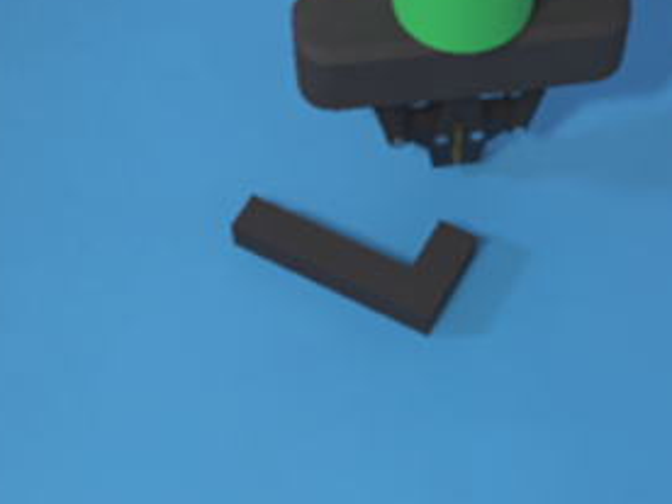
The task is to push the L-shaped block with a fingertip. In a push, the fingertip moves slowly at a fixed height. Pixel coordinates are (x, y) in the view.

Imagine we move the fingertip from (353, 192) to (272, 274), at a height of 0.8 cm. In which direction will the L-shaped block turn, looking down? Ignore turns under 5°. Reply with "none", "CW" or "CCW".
CCW
